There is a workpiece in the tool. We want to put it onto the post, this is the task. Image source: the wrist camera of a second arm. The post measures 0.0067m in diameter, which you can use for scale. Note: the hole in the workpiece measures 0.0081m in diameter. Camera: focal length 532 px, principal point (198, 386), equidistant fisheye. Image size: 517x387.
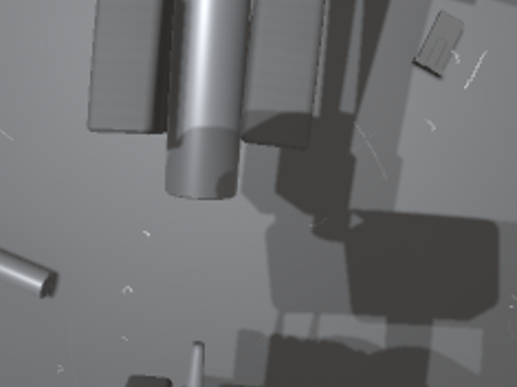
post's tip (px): (198, 343)
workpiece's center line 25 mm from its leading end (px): (210, 26)
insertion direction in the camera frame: [-0.09, 0.88, 0.47]
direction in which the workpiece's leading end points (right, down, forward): [-0.06, 0.86, 0.51]
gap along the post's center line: 25.7 mm
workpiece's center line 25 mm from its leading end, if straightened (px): (216, 28)
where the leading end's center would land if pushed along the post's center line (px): (186, 350)
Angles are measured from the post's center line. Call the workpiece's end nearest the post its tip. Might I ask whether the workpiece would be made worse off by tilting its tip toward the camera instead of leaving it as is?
No
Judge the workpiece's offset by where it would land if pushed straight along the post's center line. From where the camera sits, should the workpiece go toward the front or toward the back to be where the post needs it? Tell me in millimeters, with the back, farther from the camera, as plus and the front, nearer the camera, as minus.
+3.5 mm
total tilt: 3 deg
